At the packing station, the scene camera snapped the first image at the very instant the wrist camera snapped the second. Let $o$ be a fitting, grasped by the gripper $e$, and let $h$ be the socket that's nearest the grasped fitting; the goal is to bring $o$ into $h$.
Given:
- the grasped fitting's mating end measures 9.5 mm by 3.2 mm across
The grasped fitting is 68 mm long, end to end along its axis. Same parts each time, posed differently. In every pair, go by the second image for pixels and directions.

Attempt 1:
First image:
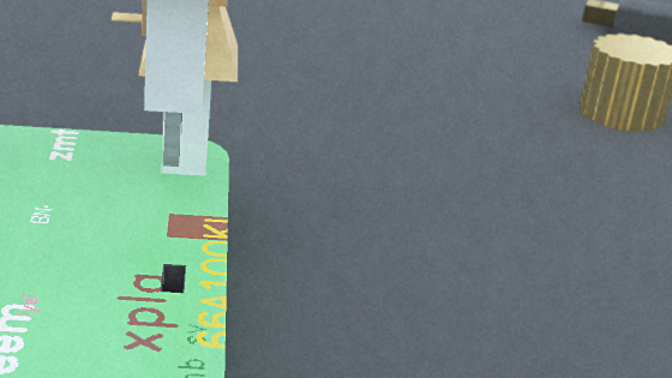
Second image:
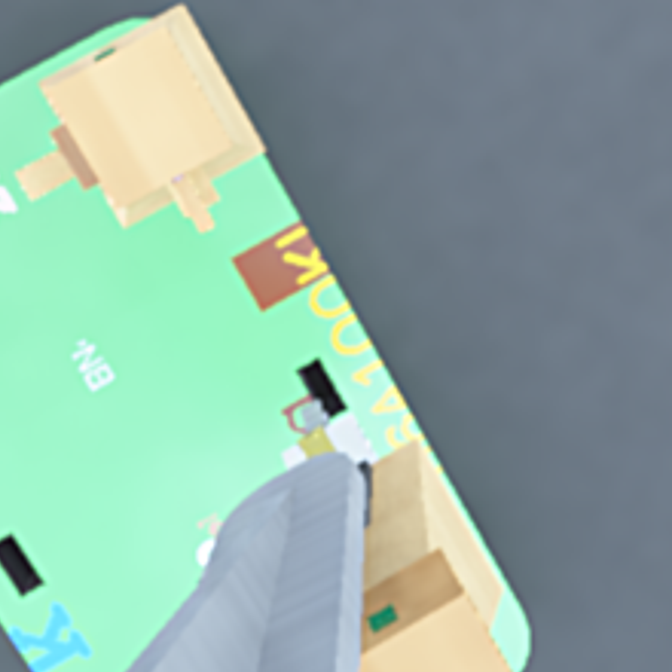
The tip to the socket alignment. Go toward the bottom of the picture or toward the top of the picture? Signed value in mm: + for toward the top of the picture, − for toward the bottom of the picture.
-1
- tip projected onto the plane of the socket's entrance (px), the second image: [308, 384]

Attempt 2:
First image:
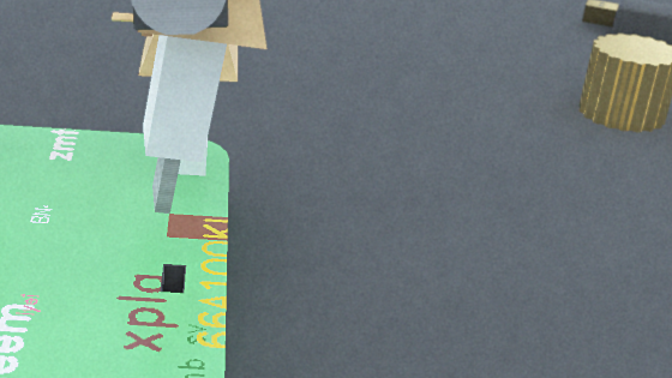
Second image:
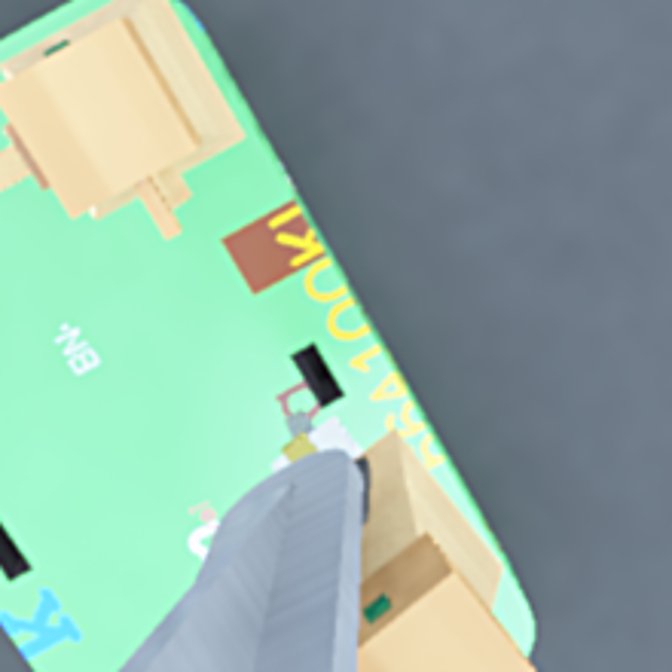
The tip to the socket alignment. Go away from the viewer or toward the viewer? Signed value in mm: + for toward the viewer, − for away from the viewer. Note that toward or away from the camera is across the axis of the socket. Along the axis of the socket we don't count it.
3
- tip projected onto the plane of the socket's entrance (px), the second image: [306, 394]

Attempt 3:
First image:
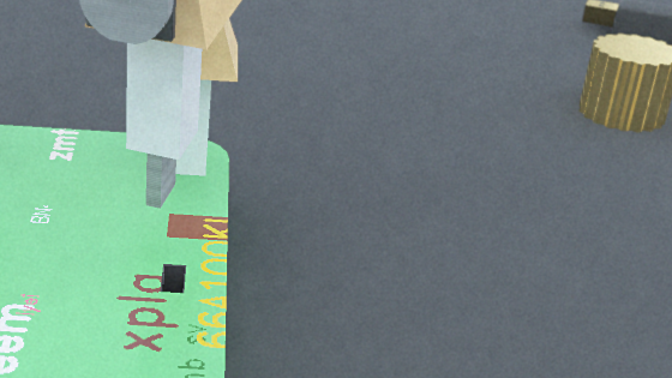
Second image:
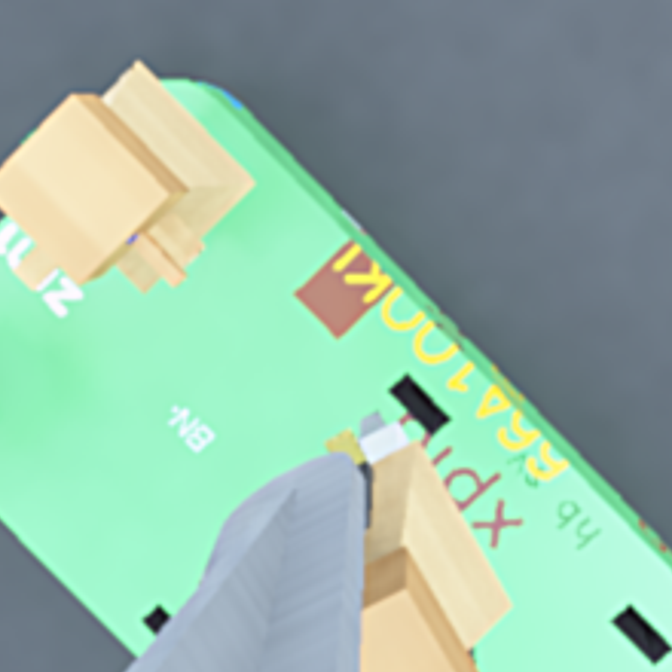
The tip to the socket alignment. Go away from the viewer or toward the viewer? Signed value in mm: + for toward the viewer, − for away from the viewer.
2
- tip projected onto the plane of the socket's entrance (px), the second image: [394, 408]

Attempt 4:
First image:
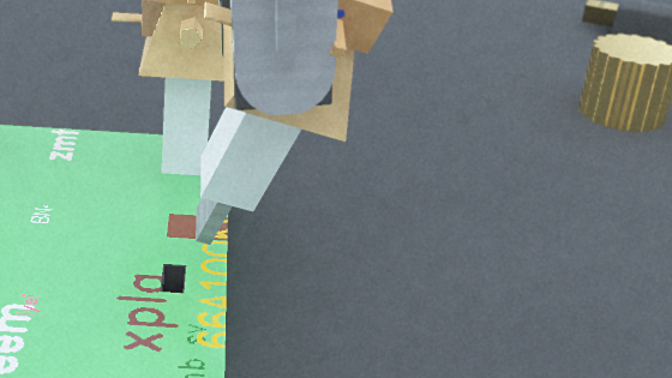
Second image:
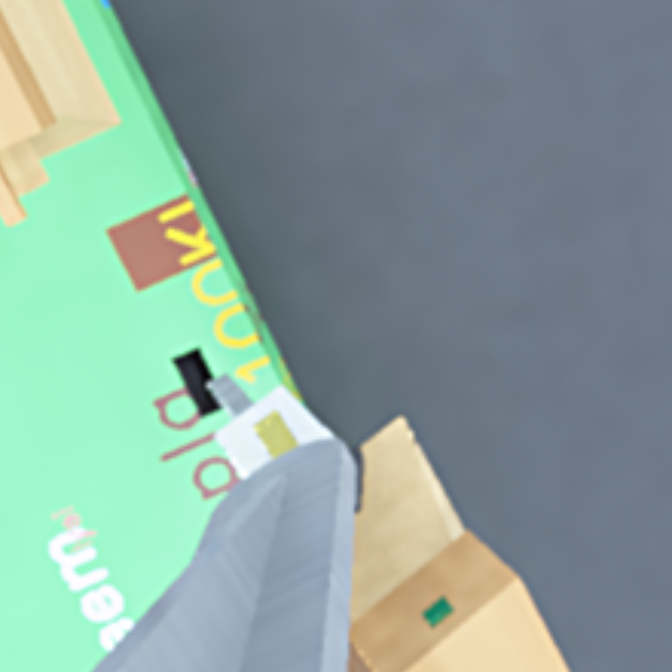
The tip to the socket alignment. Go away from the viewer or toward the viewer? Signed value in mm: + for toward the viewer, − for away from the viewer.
-3
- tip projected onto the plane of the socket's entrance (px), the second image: [233, 371]

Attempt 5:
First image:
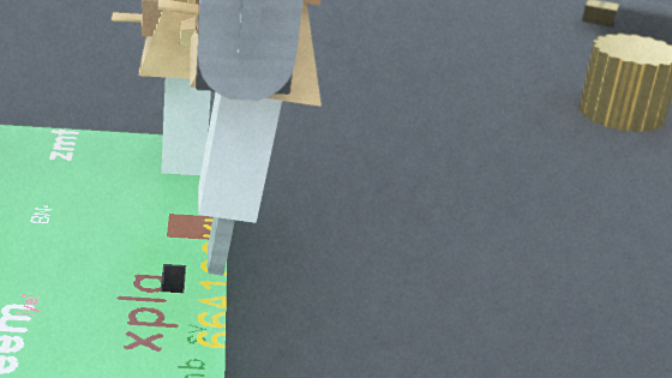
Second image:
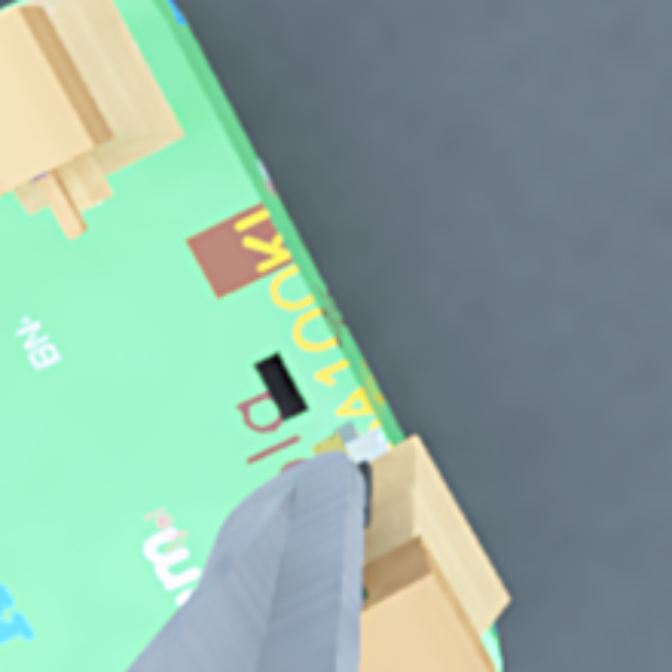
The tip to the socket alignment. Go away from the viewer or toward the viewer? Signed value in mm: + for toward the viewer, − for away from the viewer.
4
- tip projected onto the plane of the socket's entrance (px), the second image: [359, 423]

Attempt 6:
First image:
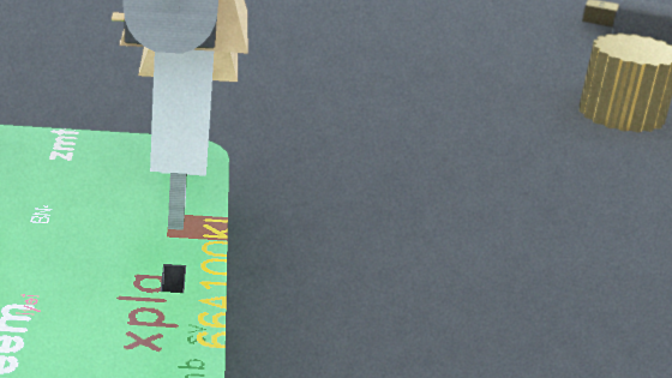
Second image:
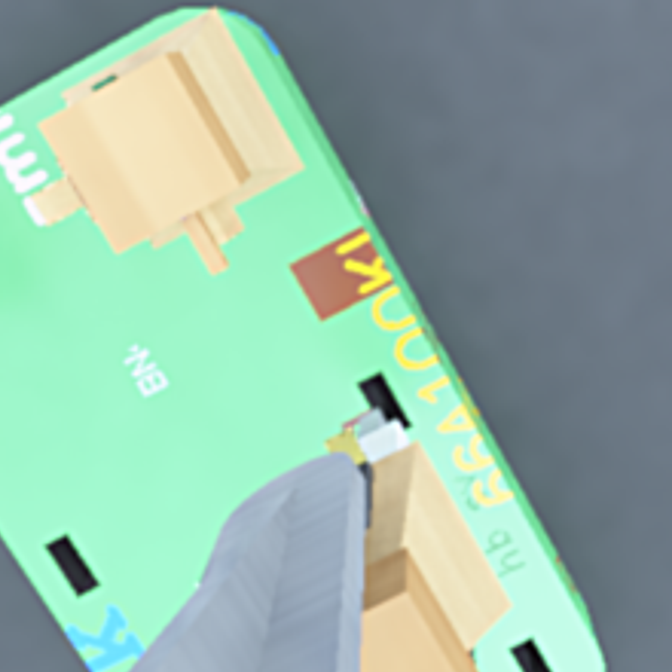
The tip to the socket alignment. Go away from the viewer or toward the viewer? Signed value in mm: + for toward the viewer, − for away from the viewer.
0
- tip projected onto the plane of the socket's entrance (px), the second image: [384, 405]
